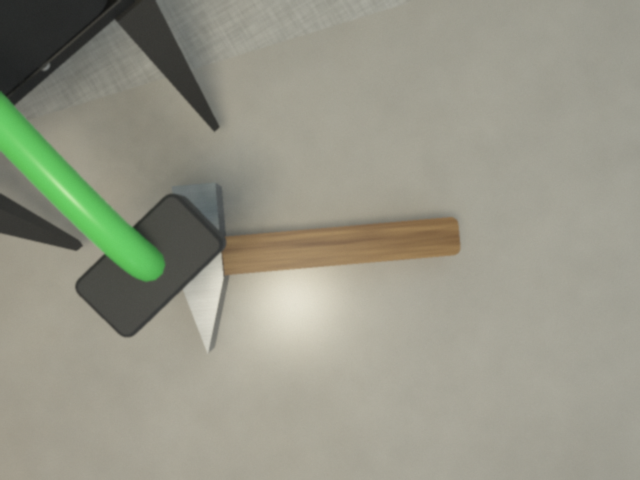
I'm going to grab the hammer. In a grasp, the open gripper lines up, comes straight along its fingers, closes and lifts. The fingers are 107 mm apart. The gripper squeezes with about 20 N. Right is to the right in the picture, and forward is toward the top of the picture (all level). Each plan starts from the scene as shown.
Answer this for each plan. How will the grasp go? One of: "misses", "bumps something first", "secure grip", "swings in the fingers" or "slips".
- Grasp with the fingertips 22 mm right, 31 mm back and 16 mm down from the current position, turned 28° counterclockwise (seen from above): slips
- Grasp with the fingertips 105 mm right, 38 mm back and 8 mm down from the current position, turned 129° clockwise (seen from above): swings in the fingers
